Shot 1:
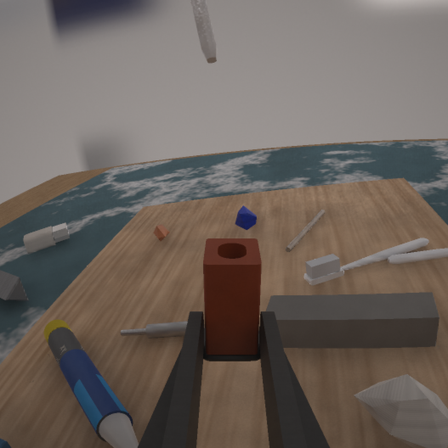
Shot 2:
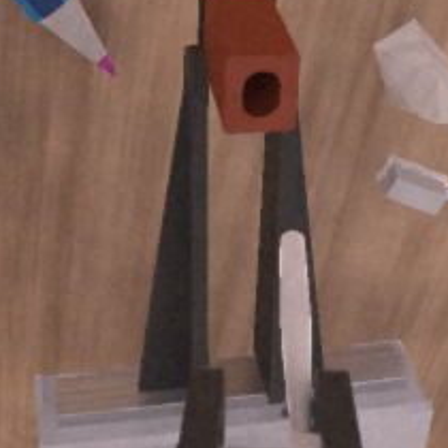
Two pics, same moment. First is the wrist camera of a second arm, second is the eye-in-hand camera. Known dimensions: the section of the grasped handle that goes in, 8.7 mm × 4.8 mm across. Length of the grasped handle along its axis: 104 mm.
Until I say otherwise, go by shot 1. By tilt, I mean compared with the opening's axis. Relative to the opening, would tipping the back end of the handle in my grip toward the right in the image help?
Yes
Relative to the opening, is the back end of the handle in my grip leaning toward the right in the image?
No
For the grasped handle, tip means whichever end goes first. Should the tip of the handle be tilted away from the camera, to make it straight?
Yes
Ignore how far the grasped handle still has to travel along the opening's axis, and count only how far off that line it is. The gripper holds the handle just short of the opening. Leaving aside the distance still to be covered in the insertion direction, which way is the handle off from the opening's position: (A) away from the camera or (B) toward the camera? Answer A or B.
A
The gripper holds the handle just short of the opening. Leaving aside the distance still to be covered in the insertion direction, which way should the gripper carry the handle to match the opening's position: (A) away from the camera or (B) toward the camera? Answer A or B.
B
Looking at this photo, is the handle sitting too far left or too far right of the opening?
It's sitting too far left.
